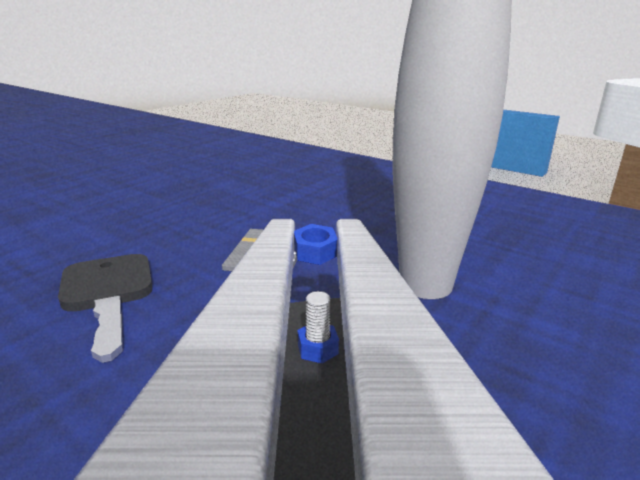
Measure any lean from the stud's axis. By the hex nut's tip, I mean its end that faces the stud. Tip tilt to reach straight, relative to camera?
6° toward the camera.
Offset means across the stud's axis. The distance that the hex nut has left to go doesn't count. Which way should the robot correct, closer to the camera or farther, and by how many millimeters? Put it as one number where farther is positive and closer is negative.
-3.4 mm
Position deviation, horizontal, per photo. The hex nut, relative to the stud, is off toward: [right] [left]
Left
